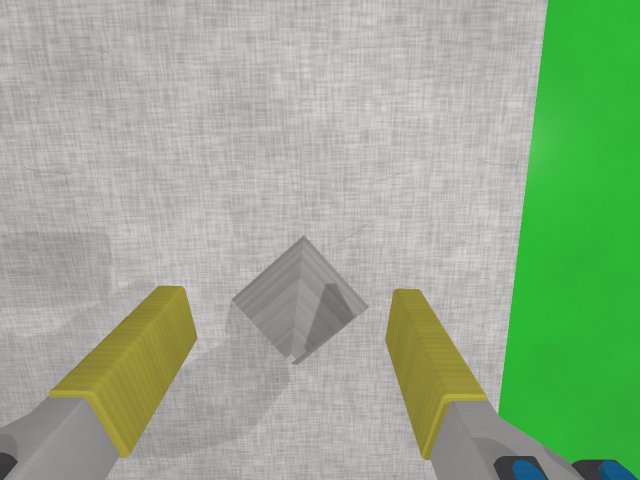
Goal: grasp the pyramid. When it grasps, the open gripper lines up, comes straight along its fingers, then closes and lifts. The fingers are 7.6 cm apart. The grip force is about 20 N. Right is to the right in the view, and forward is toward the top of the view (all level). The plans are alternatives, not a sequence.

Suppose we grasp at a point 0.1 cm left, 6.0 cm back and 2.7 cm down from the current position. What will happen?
The fingers miss it, and close on air.

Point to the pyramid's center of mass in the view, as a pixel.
(298, 313)

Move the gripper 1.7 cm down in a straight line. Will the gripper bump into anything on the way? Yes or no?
No

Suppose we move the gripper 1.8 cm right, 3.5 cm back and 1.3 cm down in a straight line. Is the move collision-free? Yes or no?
Yes
